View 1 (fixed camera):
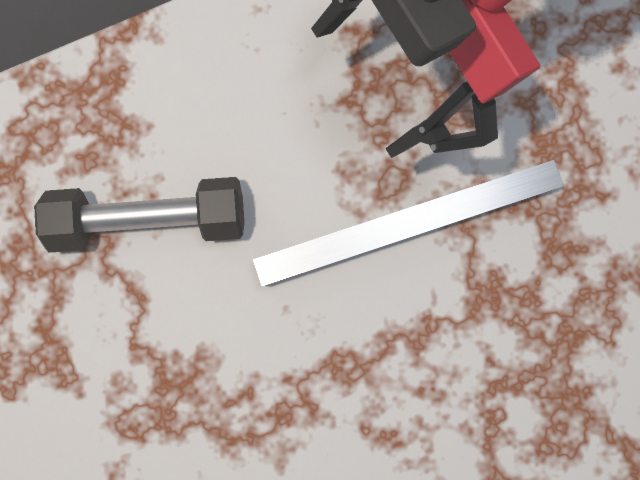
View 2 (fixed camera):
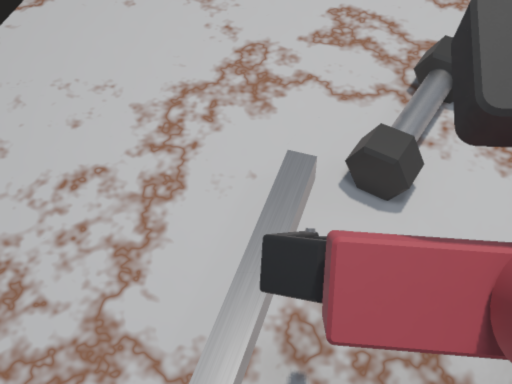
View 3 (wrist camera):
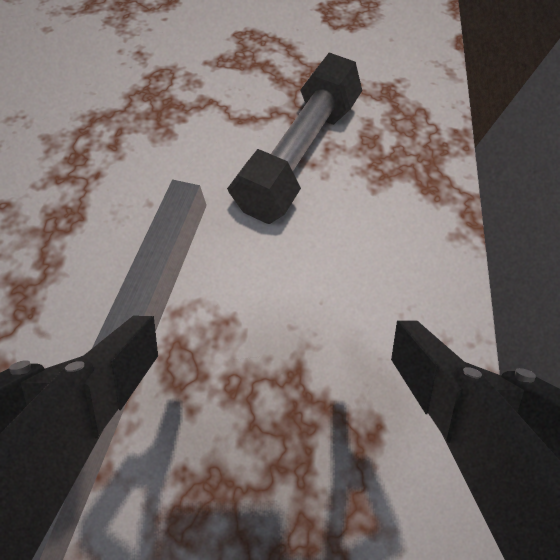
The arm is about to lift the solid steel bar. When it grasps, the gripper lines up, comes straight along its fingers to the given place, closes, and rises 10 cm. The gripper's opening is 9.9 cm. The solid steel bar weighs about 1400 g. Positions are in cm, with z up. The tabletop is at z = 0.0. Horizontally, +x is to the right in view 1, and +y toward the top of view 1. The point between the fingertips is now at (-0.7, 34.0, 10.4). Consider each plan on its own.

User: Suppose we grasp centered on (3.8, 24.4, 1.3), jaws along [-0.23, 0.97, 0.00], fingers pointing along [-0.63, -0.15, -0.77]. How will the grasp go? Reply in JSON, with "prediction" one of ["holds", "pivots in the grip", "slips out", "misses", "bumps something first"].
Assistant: {"prediction": "holds"}

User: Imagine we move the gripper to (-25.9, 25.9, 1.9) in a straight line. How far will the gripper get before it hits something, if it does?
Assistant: About 16.9 cm

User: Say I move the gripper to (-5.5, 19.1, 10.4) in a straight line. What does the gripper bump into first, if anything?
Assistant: Nothing

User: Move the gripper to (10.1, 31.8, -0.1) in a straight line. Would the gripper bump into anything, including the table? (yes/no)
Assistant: yes

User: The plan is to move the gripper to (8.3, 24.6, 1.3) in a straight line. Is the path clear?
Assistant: Yes.

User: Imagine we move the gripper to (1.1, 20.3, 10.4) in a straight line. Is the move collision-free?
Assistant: Yes.
